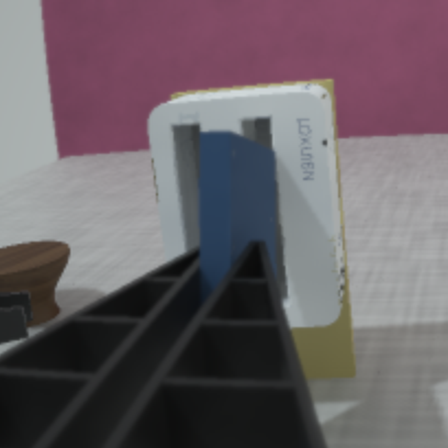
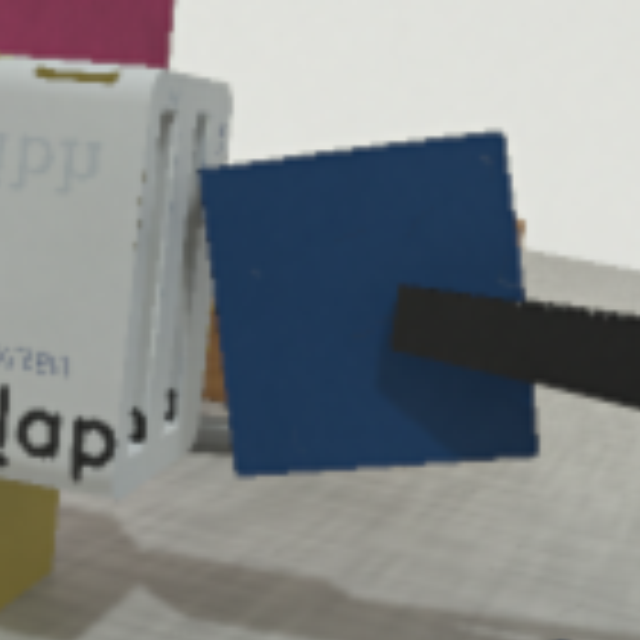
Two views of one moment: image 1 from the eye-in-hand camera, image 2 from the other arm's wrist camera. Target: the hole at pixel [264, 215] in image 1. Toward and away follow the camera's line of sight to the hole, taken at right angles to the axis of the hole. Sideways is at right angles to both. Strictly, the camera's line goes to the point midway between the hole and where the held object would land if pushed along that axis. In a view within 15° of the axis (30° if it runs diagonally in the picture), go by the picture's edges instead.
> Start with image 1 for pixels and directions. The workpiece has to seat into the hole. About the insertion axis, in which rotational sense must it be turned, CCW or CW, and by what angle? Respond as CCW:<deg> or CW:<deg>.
CCW:3

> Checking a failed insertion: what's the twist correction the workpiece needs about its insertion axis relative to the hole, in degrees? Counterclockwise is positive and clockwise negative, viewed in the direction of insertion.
3°

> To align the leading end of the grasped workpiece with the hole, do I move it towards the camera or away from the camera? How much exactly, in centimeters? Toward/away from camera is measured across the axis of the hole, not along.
Towards, 0.62 cm

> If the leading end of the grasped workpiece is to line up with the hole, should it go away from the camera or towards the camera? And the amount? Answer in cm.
Towards, 0.62 cm

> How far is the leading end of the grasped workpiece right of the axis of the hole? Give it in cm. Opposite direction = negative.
0.43

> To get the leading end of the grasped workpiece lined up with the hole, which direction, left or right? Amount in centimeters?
Left, 0.43 cm

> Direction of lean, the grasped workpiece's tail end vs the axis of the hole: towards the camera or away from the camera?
Towards

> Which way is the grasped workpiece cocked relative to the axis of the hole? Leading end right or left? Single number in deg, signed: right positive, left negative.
9
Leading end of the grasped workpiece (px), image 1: (264, 248)
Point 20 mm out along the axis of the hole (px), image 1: (253, 235)
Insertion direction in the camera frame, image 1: [-0.02, -0.28, 0.96]
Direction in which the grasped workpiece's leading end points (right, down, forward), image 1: [0.02, -0.03, 1.00]
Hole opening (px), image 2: (187, 273)
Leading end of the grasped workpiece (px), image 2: (222, 322)
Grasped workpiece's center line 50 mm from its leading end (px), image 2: (510, 294)
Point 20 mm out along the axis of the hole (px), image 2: (300, 290)
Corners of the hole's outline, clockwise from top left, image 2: (197, 115), (210, 117), (177, 423), (164, 431)
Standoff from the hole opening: 0.70 cm
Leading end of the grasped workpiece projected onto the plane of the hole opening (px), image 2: (183, 316)
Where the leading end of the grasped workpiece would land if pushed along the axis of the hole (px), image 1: (268, 241)

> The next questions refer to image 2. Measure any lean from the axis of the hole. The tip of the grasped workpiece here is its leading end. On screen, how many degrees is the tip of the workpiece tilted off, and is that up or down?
15°, down

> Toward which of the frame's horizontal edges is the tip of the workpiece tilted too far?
Toward the bottom edge
